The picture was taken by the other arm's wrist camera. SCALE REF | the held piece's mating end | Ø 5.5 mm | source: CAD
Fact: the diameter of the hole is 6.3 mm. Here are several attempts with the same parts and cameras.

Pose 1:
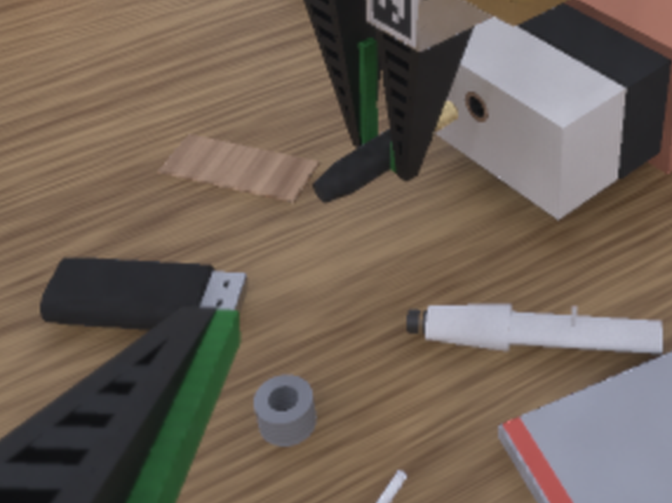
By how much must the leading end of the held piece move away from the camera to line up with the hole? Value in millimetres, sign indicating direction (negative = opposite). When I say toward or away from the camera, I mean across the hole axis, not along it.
3

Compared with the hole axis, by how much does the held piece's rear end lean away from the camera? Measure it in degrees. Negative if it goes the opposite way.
7

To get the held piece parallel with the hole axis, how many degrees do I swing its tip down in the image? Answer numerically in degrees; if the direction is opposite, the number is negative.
2

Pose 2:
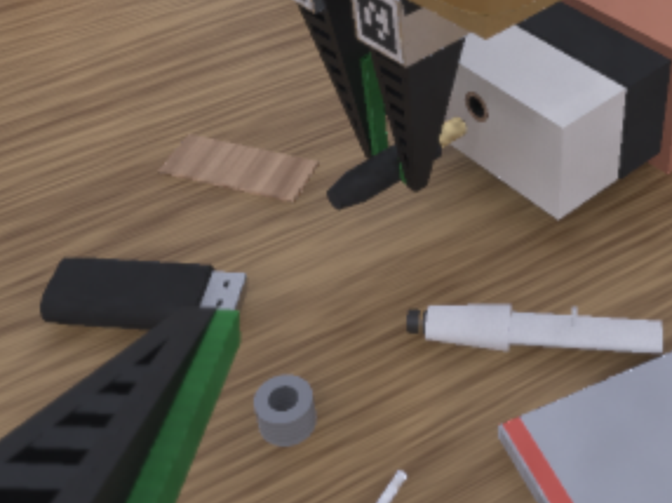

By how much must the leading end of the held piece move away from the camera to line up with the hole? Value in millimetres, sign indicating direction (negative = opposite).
-2

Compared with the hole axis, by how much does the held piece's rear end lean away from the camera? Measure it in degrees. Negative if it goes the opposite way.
0

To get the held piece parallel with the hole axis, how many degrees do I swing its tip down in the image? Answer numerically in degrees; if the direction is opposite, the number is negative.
0
